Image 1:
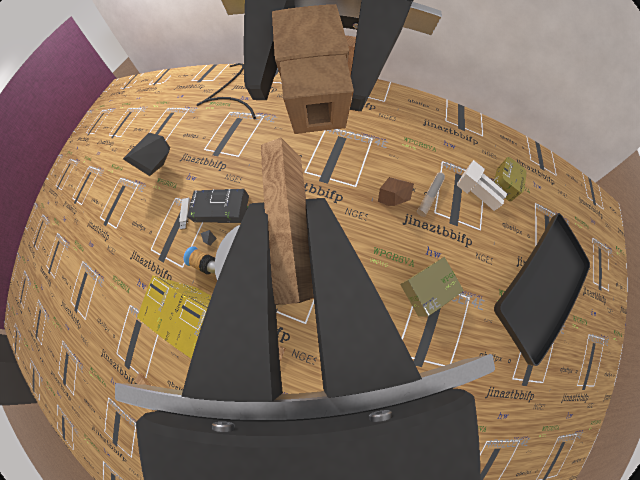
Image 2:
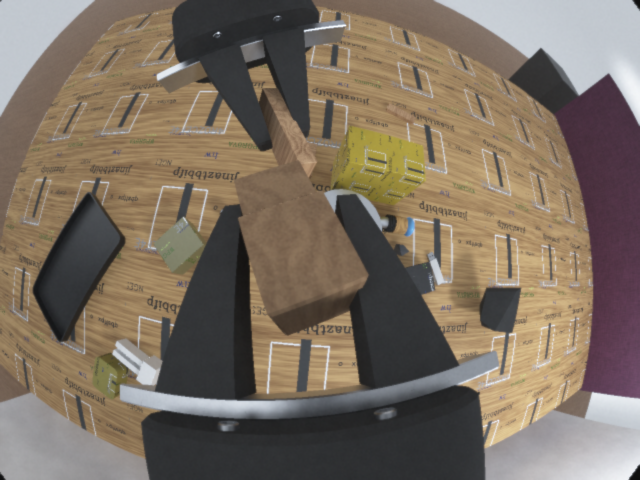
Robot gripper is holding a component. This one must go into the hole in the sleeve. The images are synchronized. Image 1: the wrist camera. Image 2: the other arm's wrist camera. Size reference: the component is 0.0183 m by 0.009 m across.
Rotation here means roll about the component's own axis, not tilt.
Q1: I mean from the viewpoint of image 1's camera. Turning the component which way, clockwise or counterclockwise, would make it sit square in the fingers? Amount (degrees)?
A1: clockwise, 23 degrees

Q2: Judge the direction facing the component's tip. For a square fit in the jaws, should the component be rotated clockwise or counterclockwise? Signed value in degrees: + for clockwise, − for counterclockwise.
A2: -23

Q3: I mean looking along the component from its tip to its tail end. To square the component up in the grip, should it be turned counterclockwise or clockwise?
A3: counterclockwise

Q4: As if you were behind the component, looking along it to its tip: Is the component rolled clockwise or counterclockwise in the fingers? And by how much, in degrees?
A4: counterclockwise, 23 degrees
